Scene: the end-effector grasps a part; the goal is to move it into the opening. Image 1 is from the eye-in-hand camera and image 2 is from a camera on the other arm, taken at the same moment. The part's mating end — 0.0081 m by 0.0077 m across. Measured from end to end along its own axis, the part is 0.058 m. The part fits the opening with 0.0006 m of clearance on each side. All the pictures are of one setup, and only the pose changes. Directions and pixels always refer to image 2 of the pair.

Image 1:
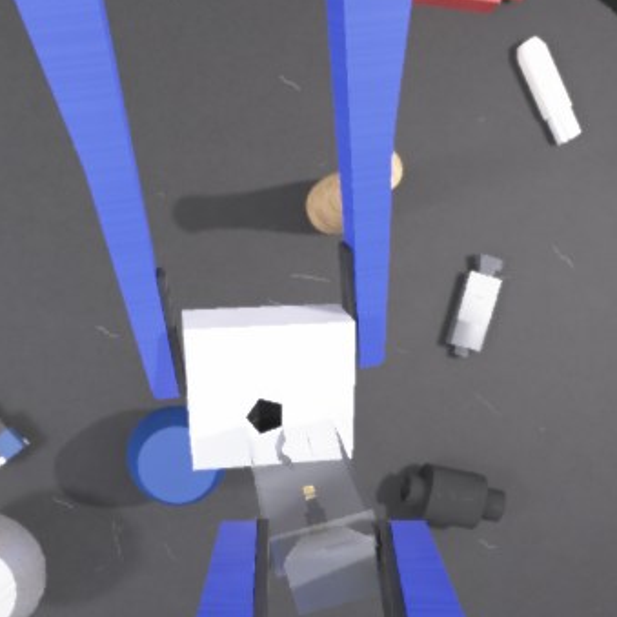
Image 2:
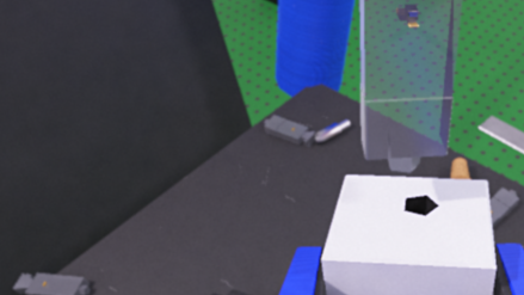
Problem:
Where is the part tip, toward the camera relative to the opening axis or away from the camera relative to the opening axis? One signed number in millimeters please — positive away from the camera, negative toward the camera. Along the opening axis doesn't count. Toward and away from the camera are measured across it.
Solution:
+2.2
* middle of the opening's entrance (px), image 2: (420, 205)
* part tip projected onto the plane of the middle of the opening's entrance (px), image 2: (402, 199)

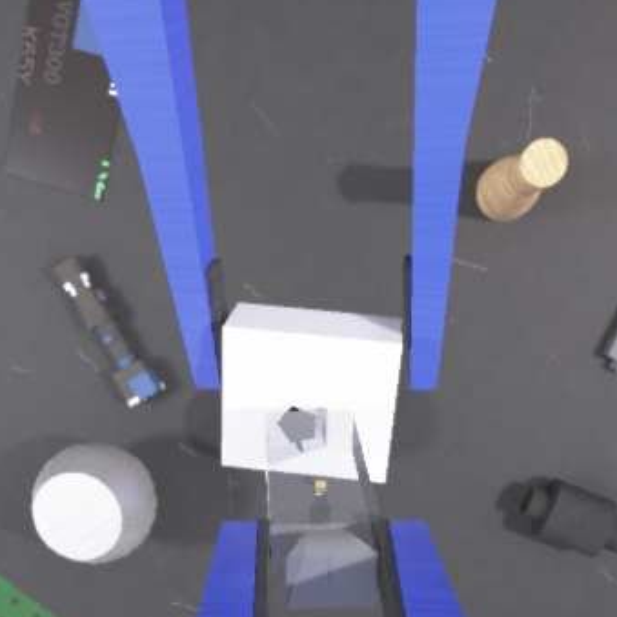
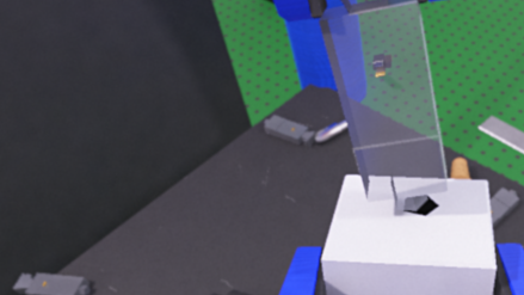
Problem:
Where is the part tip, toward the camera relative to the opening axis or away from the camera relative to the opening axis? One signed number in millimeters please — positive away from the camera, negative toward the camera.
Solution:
-2.1
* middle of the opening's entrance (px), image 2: (420, 205)
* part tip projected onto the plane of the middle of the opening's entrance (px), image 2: (410, 209)

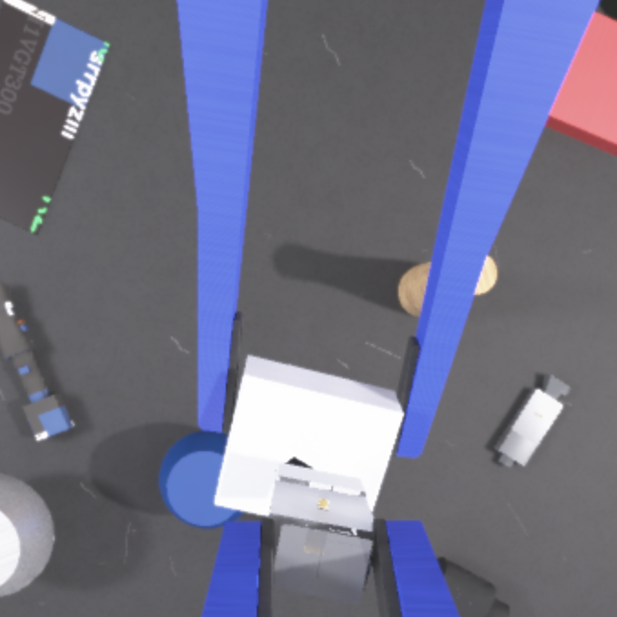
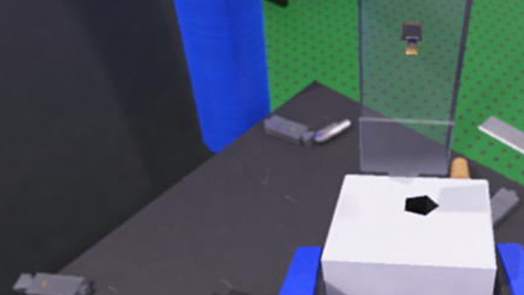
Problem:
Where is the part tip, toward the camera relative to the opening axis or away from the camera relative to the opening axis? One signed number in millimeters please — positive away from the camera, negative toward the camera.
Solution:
-2.6
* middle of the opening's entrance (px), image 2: (420, 205)
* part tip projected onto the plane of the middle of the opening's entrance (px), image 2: (403, 211)
